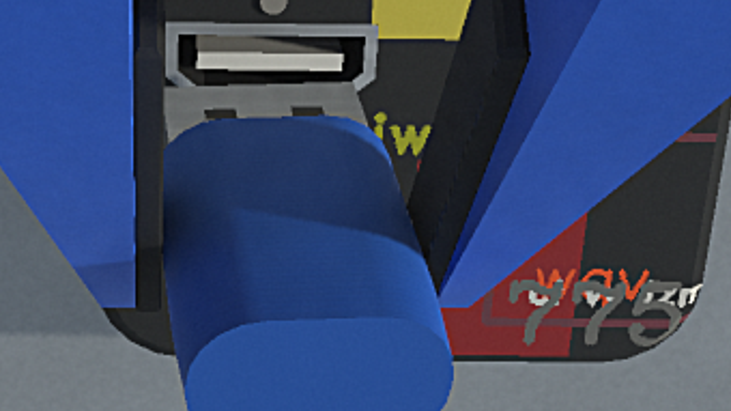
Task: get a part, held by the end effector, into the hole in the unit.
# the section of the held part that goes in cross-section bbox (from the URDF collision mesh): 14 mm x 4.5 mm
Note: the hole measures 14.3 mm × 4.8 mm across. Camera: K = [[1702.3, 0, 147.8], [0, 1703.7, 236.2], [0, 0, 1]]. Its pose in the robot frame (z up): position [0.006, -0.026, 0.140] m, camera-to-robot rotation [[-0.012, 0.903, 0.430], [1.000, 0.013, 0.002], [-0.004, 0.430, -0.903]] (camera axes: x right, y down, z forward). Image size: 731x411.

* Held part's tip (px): (255, 109)
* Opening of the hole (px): (270, 65)
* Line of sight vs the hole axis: 20°
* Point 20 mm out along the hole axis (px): (288, 167)
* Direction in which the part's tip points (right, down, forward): [-0.06, -0.56, 0.82]
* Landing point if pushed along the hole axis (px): (250, 76)
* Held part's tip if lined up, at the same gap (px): (276, 98)
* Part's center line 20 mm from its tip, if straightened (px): (272, 225)

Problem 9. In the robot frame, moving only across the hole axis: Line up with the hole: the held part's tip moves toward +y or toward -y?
+y

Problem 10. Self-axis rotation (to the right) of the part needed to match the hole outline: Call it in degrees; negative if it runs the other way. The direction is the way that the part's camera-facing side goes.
1

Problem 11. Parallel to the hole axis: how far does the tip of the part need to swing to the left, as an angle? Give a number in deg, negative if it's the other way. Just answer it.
-2

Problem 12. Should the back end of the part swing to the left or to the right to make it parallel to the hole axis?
Left

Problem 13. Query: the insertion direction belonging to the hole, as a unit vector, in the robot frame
[0.00, 0.00, -1.00]

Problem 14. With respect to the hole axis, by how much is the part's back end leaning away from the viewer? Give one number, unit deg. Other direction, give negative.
10

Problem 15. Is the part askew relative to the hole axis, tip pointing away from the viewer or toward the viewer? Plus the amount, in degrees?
10° toward

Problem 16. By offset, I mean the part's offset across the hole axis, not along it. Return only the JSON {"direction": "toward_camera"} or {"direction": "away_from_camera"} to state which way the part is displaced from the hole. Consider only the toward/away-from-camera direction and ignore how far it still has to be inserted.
{"direction": "away_from_camera"}

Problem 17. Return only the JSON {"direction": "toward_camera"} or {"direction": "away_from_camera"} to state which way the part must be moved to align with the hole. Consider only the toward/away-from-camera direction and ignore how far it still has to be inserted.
{"direction": "toward_camera"}

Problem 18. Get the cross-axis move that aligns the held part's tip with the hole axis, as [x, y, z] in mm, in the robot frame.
[-0.9, 1.5, 0.0]

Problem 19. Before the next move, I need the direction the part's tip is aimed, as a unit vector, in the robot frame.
[-0.15, -0.07, -0.99]

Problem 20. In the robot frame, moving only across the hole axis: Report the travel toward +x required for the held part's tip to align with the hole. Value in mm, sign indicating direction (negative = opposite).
-0.9
